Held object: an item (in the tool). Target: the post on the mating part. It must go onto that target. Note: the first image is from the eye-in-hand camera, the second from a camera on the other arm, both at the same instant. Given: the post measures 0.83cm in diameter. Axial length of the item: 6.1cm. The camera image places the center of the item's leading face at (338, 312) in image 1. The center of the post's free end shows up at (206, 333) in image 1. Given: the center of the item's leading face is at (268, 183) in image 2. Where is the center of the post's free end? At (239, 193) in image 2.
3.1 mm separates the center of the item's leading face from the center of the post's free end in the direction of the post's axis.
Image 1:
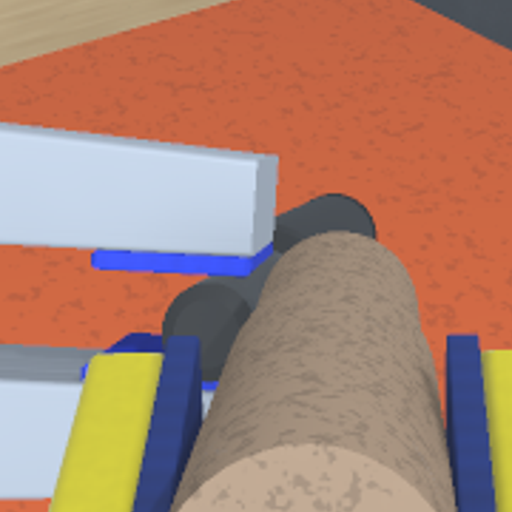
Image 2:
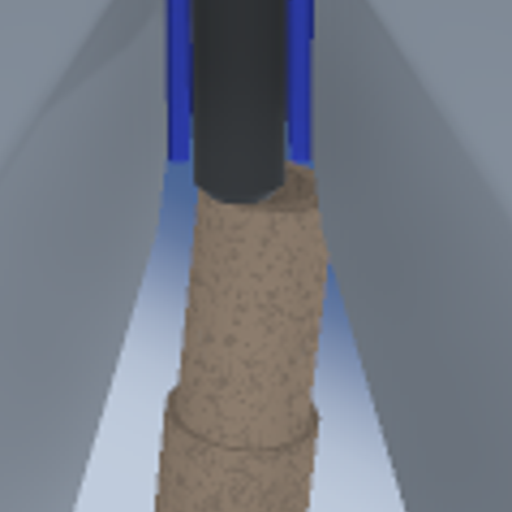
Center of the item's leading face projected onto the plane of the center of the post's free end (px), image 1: (342, 307)
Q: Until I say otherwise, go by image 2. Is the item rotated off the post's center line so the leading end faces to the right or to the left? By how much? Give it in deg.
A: Right, 6°
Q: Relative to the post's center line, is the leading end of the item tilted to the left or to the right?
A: Right
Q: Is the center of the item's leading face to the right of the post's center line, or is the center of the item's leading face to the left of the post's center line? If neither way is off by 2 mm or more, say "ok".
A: Right
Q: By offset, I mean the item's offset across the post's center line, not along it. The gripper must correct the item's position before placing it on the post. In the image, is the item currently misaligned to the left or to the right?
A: To the right
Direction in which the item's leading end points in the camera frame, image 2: [0.10, -0.97, -0.21]
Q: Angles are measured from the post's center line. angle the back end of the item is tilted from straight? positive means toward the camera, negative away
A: -4°
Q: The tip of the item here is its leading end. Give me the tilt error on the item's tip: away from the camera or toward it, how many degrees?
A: Toward the camera, 4°
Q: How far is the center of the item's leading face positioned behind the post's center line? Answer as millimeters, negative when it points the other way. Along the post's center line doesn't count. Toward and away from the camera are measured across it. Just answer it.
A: 11.6
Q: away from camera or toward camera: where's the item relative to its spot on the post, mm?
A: away from camera, 11.6 mm
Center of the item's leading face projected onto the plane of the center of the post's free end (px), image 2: (268, 151)
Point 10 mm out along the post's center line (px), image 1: (184, 350)
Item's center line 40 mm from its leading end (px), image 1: (322, 468)
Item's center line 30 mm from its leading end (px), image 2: (236, 463)
